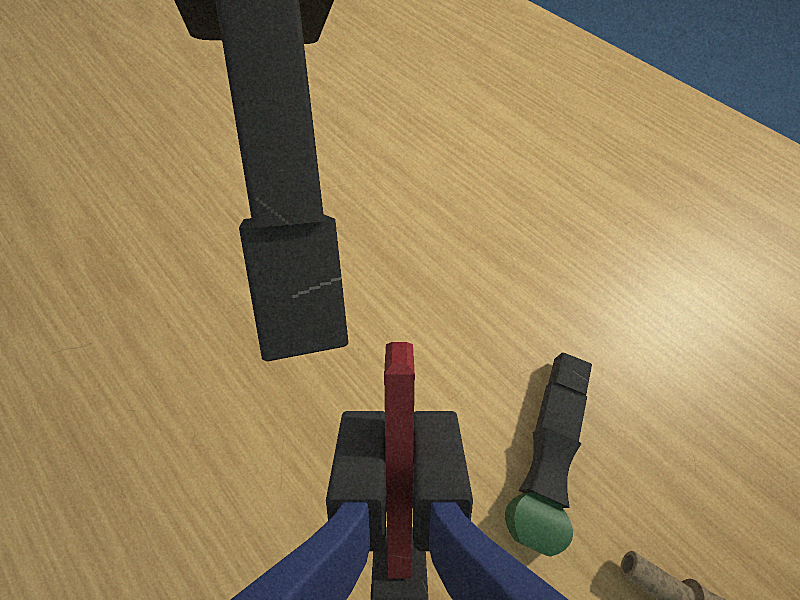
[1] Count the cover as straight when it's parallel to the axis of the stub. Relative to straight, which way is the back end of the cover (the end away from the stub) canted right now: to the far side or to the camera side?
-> Far side
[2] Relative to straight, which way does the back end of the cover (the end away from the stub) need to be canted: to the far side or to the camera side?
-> Camera side
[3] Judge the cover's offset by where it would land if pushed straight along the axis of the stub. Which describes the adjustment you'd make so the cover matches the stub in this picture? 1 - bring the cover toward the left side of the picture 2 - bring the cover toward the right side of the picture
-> 2
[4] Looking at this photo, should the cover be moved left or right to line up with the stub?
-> It should be moved right.
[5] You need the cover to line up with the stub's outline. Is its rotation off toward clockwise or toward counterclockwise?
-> It's off toward counterclockwise.
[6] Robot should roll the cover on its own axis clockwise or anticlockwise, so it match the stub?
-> clockwise
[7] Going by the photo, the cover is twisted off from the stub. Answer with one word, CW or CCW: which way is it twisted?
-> CCW
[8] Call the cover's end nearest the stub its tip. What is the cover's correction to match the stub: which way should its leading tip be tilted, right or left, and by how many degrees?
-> Left, 2 degrees
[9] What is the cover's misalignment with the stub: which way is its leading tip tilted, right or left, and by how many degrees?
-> Right, 2 degrees
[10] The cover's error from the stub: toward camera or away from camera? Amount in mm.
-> Toward camera, 4.0 mm.
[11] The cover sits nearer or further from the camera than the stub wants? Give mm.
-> Nearer, 4.0 mm.
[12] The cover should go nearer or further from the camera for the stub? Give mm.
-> Further, 4.0 mm.
